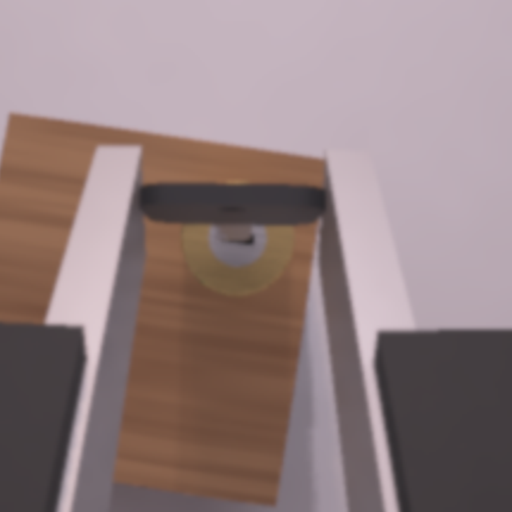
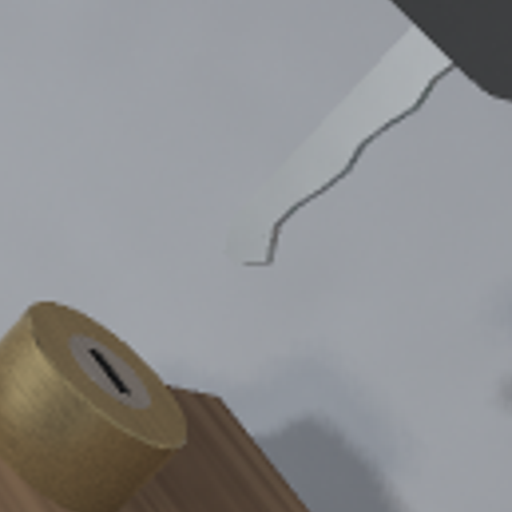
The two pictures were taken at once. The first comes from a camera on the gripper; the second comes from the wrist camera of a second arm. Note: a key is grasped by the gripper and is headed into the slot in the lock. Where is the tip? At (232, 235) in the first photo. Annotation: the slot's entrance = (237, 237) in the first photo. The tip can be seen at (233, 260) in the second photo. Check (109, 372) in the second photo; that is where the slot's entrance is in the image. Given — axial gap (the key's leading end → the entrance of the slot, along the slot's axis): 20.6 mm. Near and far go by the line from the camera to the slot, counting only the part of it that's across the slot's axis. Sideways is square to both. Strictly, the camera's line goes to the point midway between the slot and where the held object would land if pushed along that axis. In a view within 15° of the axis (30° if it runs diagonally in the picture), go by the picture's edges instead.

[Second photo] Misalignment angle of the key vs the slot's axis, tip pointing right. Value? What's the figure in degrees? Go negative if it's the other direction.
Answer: 0
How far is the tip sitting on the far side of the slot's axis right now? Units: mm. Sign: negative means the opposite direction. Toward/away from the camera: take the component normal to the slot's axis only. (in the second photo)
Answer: 1.0
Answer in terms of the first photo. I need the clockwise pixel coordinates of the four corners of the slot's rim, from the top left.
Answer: (221, 229), (255, 234), (253, 246), (219, 240)
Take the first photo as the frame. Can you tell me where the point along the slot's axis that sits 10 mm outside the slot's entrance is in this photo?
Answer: (237, 233)
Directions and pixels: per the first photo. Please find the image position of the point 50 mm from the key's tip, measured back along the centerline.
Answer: (232, 203)
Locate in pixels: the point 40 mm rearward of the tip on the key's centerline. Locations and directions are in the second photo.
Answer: (477, 3)
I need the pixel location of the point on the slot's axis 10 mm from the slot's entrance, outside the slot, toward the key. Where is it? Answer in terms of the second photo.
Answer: (163, 315)
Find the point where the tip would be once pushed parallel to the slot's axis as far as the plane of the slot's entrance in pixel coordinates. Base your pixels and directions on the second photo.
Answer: (121, 379)
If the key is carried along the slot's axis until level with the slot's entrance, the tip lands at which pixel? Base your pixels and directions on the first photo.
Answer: (232, 244)
